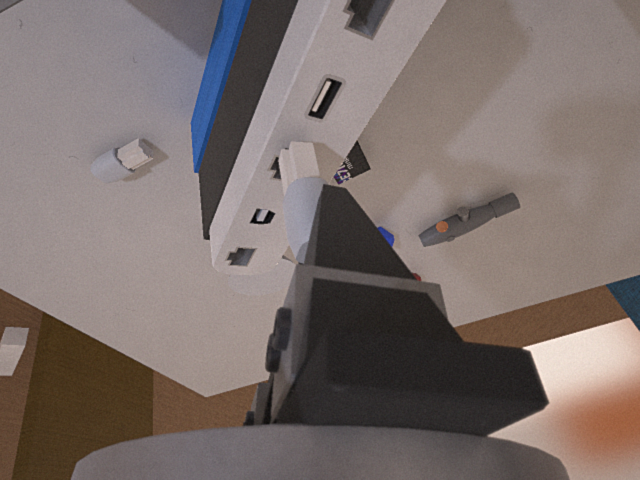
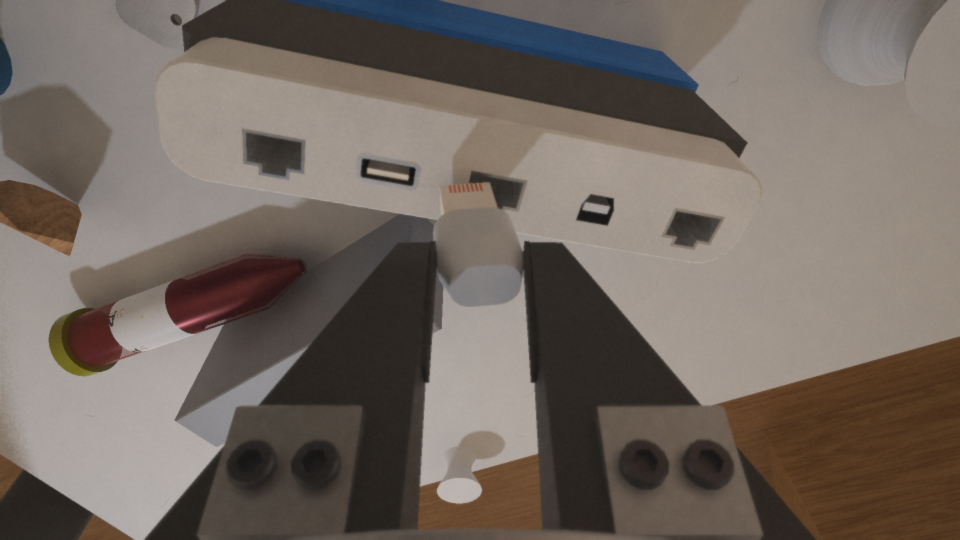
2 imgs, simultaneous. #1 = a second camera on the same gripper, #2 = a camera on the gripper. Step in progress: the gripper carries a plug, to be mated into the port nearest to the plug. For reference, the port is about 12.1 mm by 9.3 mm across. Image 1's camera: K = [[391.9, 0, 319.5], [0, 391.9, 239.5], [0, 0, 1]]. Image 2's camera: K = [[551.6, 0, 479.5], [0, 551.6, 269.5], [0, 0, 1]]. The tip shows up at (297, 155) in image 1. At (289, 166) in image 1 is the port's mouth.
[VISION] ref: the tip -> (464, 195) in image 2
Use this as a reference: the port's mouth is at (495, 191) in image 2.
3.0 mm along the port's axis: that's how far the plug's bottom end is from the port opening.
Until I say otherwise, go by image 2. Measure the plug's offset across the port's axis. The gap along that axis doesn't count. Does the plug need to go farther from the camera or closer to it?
Farther from the camera, by 1 mm.
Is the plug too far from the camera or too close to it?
Too close to the camera, by 1 mm.
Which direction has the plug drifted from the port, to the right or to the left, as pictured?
It has drifted to the left.
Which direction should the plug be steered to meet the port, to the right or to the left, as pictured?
It should be steered to the right.
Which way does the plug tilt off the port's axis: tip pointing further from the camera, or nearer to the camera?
Nearer
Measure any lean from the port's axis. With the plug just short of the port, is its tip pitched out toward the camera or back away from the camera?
Out toward the camera
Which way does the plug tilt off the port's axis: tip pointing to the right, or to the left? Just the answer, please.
Left
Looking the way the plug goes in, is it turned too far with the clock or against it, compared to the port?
Against it
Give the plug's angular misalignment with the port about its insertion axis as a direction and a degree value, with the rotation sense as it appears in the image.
anticlockwise 12 deg
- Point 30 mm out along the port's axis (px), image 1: (309, 240)
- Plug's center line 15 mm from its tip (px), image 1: (305, 194)
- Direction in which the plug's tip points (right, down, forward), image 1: [-0.17, -0.86, 0.48]
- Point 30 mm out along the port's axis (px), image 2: (503, 264)
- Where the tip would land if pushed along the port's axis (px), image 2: (464, 189)
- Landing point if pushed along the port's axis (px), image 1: (295, 148)
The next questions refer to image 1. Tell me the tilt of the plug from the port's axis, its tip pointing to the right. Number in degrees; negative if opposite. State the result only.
4
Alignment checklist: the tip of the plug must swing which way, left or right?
left
